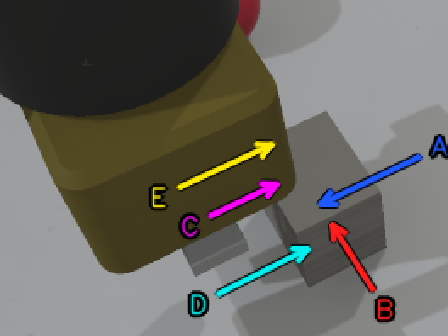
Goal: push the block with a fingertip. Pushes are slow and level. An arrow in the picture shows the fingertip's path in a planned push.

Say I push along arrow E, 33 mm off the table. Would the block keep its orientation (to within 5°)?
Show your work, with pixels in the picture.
The push goes from [180, 187] to [271, 144].
In the picture, it goes mostly right.
The center of mass is at [317, 199]. Projected to the push's height, it's at [313, 176].
The push's line passes above the center of mass.
Pushing right, above the center of mass, turns it clockwise.
Answer: No
